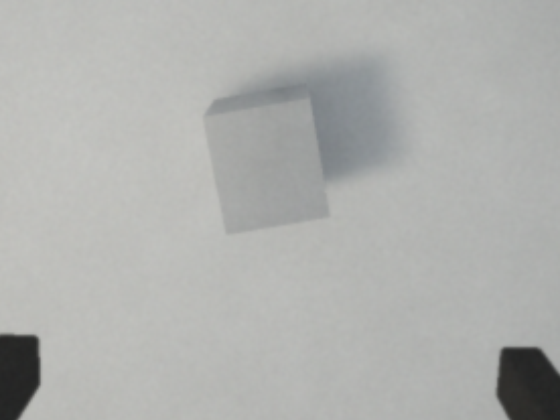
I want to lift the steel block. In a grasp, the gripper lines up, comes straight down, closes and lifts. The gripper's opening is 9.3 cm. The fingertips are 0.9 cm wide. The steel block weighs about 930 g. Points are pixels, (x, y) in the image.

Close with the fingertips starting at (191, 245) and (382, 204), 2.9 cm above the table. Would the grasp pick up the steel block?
No
